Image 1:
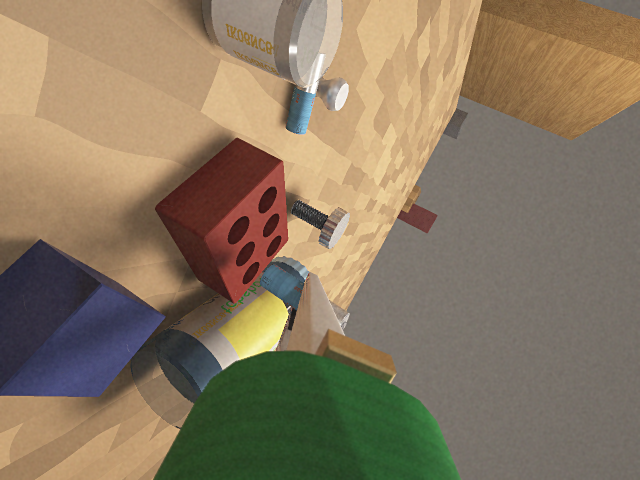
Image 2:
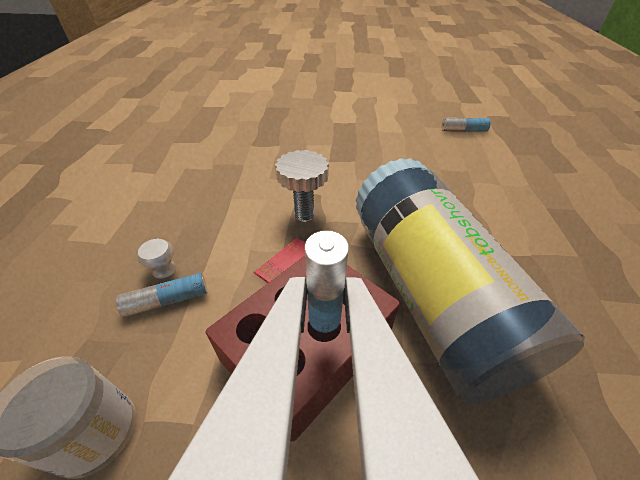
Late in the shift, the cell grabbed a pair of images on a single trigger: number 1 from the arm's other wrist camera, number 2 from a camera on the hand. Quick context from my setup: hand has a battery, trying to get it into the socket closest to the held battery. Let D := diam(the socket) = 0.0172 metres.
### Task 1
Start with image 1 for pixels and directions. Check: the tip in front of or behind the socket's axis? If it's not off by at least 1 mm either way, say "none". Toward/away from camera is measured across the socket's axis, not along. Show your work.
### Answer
Image 1: tip at (268, 274), socket at (245, 254)
Image 2: tip at (324, 317), socket at (324, 326)
Let g be the gap along the axis, d the offset away from image 1's camera, and s the offset downward in image 1
s ≈ 3.4 mm
In image 1 it looks 16.6 mm out along the axis: 0.91 g + 0.41 d = 16.6
In image 2 it looks 3.8 mm out along the axis: 0.5 g + 0.8 d - 0.34 s = 3.8
Solving: g = 21.5 mm, d = -7.2 mm
Final answer: In front
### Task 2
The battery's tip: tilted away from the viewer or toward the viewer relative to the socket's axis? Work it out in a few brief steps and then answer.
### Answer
If it were straight, the battery would be seen about 71° from end-on
It's seen about 67° from end-on
Its tail end leans 71 - 67 = 4° toward the viewer, so its tip points away from the viewer
Final answer: Away
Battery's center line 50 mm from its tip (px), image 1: (342, 325)
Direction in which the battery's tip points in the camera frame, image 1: [-0.82, -0.49, 0.30]
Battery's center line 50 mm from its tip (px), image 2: (326, 246)
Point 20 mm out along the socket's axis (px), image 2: (324, 304)
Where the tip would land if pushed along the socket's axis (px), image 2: (324, 341)
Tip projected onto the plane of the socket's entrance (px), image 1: (237, 256)
